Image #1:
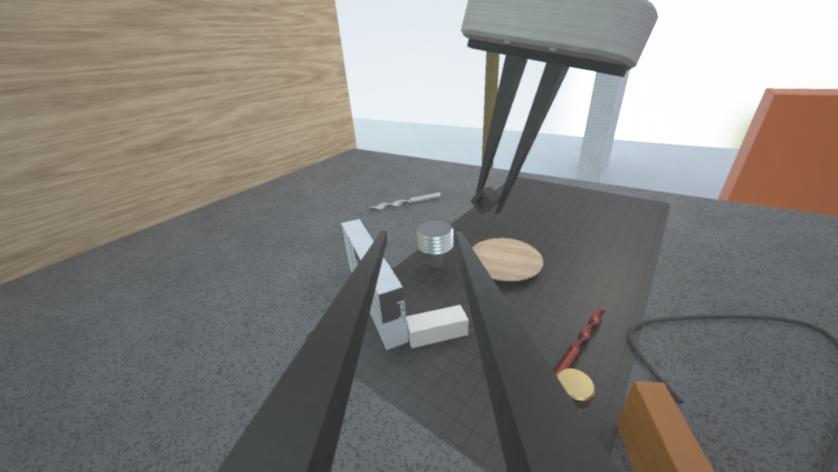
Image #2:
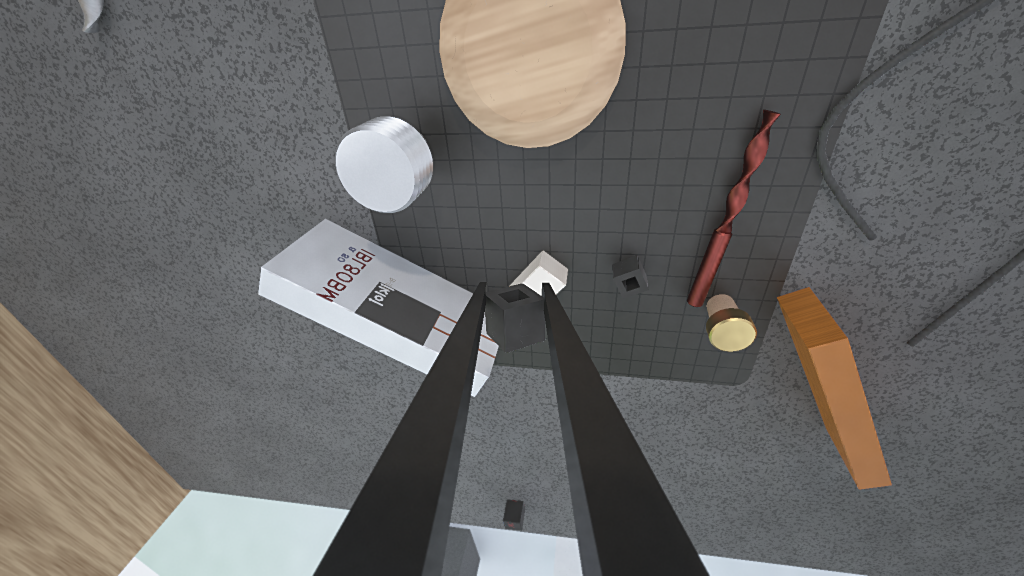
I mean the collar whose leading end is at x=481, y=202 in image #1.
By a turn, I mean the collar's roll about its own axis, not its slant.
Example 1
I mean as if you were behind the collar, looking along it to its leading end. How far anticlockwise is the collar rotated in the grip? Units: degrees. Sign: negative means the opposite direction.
29

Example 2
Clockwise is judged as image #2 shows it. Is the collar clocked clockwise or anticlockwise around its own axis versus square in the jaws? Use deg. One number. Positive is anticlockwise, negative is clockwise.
29

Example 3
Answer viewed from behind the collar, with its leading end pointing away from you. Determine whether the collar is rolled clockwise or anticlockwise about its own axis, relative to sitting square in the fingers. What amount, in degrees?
29° anticlockwise
